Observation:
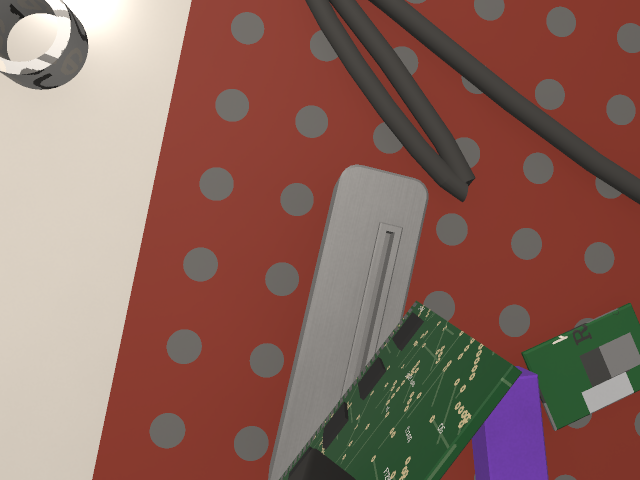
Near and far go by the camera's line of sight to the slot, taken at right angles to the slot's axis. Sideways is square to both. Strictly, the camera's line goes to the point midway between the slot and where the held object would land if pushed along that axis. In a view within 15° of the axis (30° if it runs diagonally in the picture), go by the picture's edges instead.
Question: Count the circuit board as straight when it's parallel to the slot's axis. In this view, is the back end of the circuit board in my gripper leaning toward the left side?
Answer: Yes

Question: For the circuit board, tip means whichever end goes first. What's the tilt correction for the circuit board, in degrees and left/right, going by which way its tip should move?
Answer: 6° left

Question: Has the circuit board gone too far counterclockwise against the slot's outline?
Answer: No

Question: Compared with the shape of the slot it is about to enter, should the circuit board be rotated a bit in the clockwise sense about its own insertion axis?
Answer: No

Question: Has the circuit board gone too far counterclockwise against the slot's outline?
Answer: No

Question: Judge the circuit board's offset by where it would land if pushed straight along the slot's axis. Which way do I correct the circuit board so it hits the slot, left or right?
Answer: right

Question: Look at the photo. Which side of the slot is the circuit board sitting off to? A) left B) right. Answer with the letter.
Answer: A

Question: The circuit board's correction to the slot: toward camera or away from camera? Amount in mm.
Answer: Toward camera, 7.6 mm.

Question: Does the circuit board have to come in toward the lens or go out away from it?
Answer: in
